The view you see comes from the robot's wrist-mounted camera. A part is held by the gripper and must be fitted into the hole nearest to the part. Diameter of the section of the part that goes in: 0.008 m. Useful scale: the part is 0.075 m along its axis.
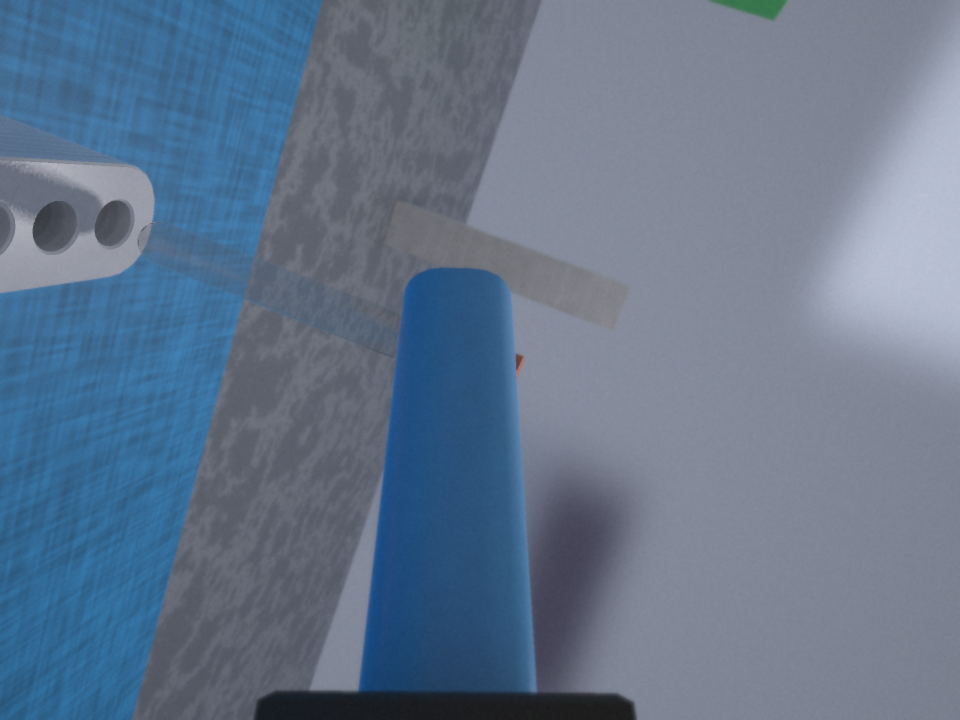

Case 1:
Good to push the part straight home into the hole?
Yes. It's lined up and straight, so slide it straight in.
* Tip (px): [143, 236]
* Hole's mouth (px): [115, 224]
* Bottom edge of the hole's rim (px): [106, 246]
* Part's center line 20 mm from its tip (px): [237, 273]
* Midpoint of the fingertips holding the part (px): [456, 346]
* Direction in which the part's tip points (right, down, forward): [-0.92, -0.36, 0.12]
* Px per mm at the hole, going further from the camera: 3.7
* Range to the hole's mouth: 14.6 cm
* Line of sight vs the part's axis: 55°
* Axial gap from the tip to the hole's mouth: 6.3 mm
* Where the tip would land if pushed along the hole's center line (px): [114, 224]
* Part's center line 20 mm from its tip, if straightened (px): [236, 273]
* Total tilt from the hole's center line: 1°
